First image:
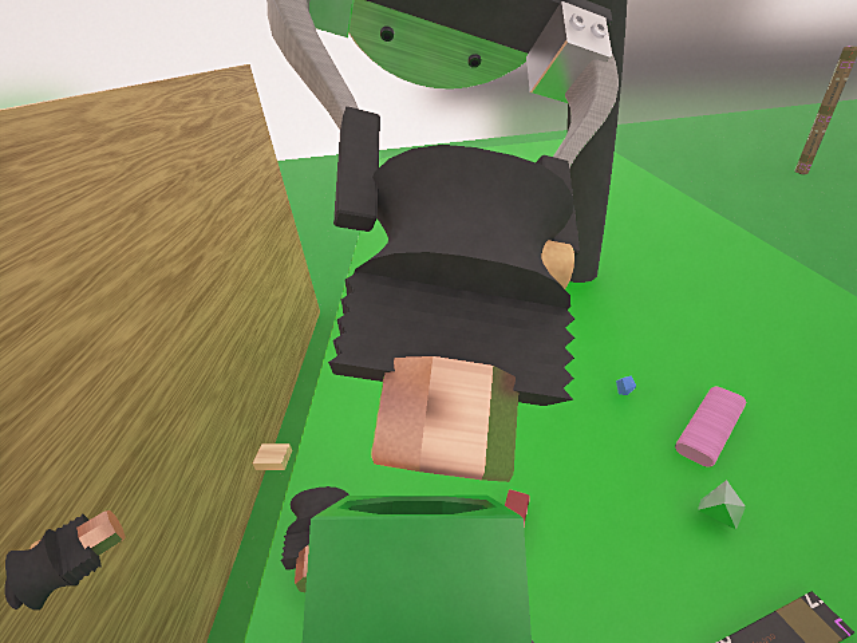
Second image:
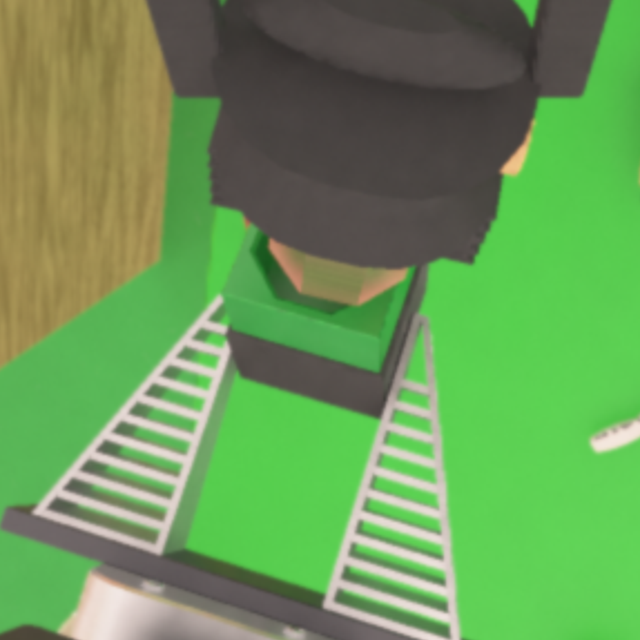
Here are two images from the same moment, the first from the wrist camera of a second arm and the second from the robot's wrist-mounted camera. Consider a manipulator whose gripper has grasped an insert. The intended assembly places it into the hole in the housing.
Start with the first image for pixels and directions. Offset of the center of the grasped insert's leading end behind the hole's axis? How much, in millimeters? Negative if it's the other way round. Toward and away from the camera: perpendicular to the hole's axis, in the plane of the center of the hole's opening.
-1.2

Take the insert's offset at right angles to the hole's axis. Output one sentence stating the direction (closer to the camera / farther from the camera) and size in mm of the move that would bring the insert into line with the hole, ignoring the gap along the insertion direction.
Move it 1.2 mm farther from the camera.

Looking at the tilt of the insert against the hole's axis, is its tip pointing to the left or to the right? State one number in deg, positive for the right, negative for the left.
-8

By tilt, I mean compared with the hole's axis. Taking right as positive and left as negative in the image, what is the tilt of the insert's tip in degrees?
-8°
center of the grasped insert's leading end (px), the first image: [437, 471]
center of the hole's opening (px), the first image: [417, 503]
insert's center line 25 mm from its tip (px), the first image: [450, 356]
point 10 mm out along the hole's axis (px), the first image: [417, 453]
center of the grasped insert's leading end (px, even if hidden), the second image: [341, 241]
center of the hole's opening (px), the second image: [326, 245]
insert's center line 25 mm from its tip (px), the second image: [354, 182]
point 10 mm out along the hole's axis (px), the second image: [323, 222]
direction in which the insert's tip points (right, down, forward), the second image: [-0.13, 0.32, 0.94]
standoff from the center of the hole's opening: 6.4 mm
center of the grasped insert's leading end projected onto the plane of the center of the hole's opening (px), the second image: [342, 255]
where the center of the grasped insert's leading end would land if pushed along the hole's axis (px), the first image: [438, 504]
